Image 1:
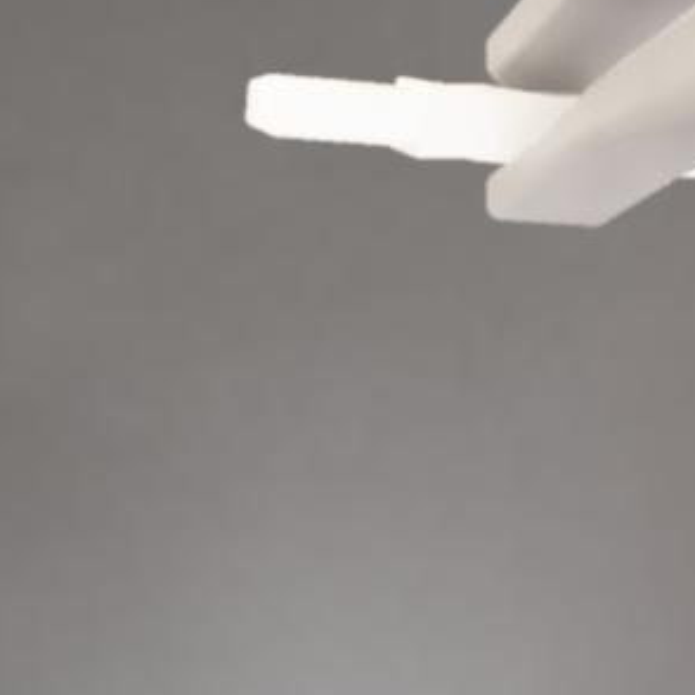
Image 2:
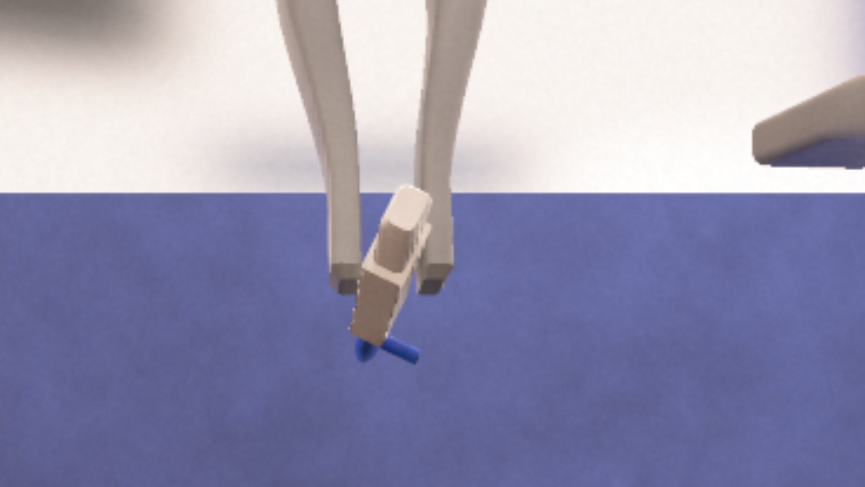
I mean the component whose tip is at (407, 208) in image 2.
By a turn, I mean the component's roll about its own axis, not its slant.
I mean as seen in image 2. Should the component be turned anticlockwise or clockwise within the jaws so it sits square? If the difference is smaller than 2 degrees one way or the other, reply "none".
Anticlockwise
